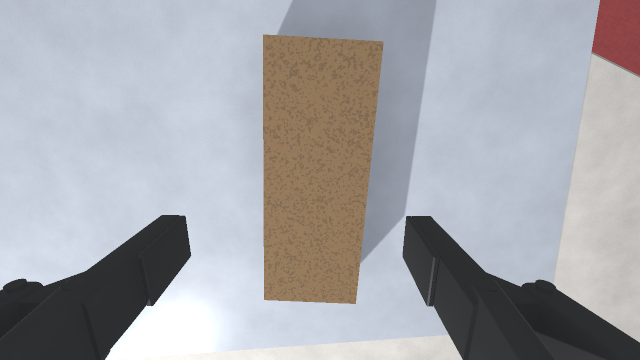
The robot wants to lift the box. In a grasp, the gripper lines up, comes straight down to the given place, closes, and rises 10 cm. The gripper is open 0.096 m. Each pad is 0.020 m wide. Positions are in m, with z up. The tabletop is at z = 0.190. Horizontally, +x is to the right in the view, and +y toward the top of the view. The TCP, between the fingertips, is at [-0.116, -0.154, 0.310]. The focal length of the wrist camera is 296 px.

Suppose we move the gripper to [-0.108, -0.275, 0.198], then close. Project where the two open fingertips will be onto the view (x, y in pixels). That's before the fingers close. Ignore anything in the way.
[265, 295] and [369, 295]

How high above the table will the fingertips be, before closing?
0.008 m

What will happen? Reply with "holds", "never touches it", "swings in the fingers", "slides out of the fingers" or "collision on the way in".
never touches it

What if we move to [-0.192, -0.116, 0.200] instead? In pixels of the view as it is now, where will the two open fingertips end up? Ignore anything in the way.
[144, 122] and [270, 123]

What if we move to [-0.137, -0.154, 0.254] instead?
[192, 193] and [346, 194]

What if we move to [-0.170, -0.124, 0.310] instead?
[50, 170] and [281, 171]
